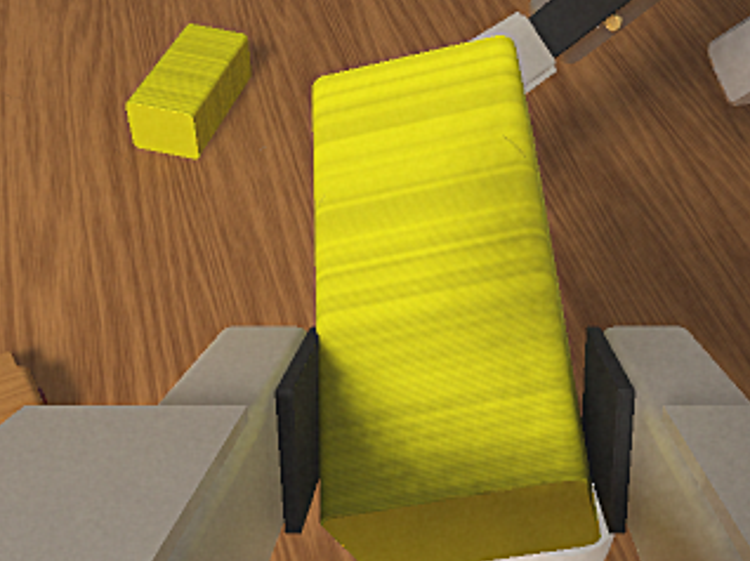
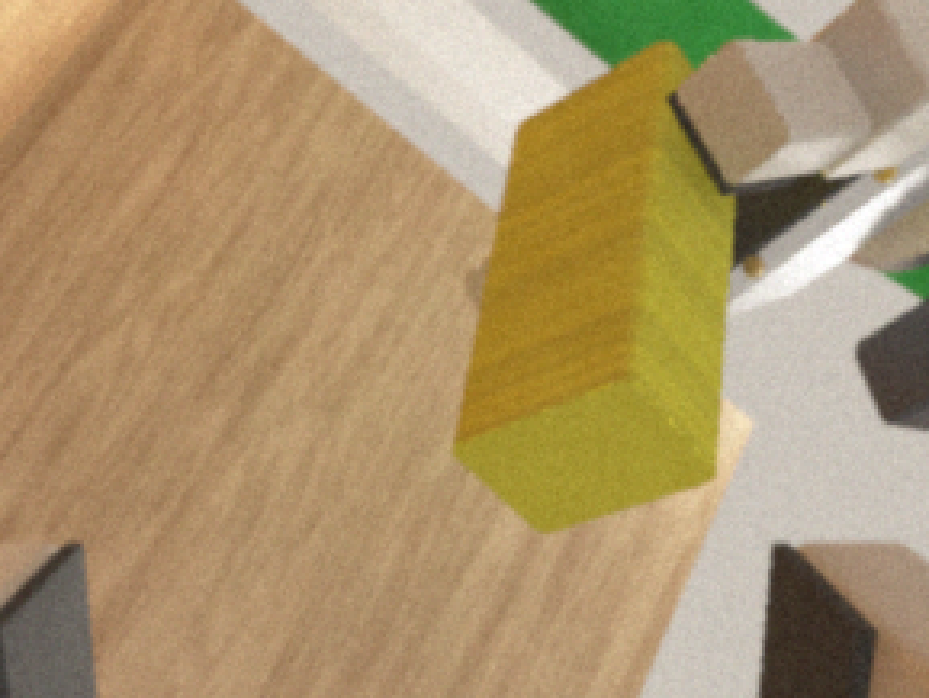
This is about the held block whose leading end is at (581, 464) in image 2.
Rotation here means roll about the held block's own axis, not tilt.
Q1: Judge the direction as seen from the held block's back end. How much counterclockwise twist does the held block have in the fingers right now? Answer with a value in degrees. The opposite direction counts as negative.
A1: 12

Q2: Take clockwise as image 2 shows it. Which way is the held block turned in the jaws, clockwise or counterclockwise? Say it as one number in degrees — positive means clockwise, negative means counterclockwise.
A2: 12

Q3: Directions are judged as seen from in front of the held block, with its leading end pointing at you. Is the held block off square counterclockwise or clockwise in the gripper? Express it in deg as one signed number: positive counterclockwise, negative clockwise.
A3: -12
